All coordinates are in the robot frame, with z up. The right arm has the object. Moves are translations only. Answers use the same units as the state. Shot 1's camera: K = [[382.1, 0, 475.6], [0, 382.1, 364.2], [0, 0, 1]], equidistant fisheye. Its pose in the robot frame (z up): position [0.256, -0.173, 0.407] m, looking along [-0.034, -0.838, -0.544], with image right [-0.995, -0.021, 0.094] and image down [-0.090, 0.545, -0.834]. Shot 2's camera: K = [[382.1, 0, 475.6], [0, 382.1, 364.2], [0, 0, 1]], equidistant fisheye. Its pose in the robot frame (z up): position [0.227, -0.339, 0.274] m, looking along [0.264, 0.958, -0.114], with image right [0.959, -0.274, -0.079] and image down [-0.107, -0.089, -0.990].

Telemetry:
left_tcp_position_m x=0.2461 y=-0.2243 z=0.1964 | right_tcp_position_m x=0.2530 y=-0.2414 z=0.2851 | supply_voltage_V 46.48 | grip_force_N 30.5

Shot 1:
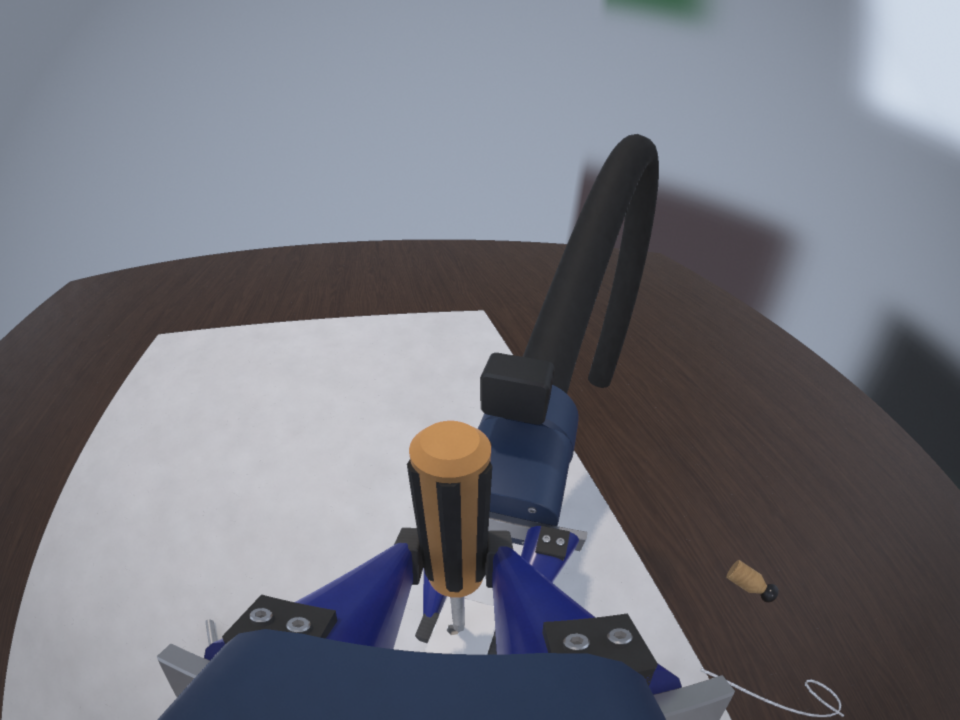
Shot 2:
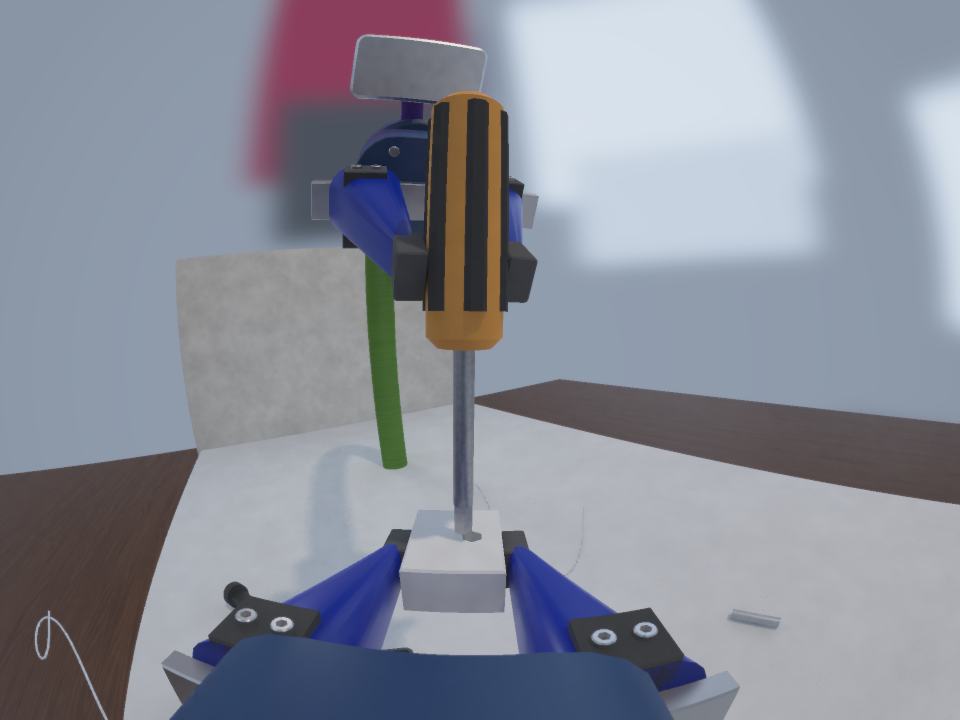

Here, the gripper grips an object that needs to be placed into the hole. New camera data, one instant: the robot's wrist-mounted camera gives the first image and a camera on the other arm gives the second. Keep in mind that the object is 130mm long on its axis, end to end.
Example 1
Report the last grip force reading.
30.5 N
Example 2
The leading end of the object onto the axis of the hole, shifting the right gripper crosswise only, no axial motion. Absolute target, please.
x=0.2560 y=-0.2410 z=0.2849
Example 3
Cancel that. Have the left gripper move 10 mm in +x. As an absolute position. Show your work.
Now at x=0.2461 y=-0.2243 z=0.1964
Move by x=0.0100 y=0.0000 z=0.0000
x: 0.2461 + 0.0100 = 0.2561
y: -0.2243 + 0.0000 = -0.2243
z: 0.1964 + 0.0000 = 0.1964
Answer: x=0.2561 y=-0.2243 z=0.1964
